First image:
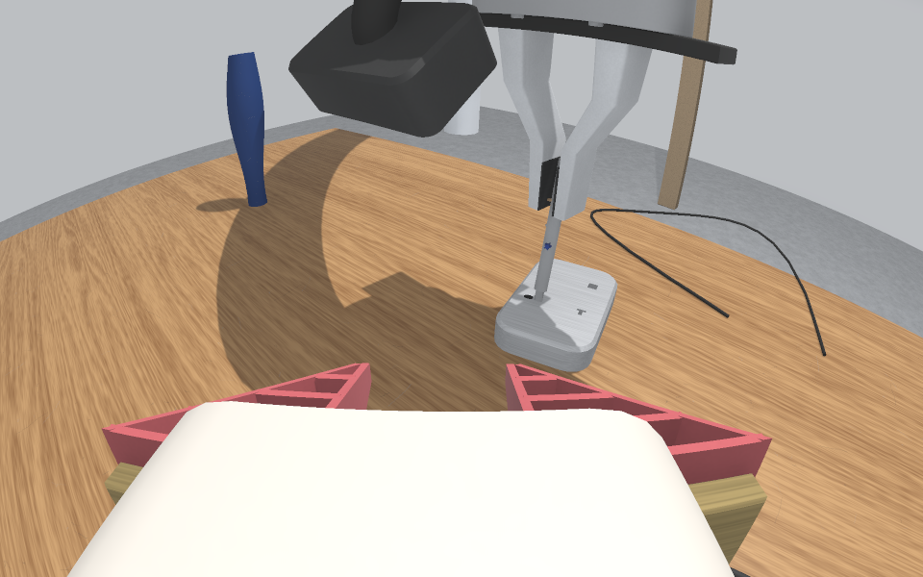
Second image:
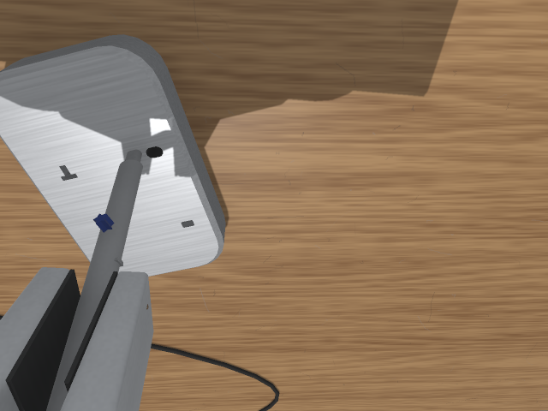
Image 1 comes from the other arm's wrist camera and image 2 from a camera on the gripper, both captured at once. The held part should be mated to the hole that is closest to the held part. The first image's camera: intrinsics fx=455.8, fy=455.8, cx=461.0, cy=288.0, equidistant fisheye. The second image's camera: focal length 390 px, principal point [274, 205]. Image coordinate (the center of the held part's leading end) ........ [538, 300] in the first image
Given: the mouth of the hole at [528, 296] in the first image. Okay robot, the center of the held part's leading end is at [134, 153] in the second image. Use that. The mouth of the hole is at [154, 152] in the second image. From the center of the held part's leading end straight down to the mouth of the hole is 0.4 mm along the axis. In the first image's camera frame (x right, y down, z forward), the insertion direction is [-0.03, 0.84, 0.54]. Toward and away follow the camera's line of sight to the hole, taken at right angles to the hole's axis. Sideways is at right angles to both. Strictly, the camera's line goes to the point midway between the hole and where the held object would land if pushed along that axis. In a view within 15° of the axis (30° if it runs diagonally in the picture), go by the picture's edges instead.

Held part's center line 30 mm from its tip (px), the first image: [550, 239]

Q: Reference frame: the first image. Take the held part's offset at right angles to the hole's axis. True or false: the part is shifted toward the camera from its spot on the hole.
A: True

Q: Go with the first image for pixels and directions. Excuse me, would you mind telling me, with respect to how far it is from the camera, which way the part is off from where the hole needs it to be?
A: Too near the camera
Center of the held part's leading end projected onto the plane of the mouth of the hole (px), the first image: [538, 300]
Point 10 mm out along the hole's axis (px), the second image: [146, 171]
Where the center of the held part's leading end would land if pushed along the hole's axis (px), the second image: [135, 153]

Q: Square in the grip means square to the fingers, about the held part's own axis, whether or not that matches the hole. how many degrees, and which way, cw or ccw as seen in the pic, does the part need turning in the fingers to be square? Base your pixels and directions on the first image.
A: 20° cw

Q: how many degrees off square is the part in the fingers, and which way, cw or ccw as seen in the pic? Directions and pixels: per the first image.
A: 20° ccw

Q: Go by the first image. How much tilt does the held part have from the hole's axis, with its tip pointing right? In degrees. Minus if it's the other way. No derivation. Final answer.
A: -3

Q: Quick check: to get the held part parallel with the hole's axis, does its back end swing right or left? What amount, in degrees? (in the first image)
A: Left, 3°
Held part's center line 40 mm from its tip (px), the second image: [100, 282]
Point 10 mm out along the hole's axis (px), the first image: [531, 278]

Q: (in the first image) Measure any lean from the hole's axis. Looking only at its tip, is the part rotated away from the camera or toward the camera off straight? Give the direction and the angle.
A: Toward the camera, 10°

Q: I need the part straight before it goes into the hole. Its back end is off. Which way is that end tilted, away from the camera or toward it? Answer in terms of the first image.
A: Away from the camera.
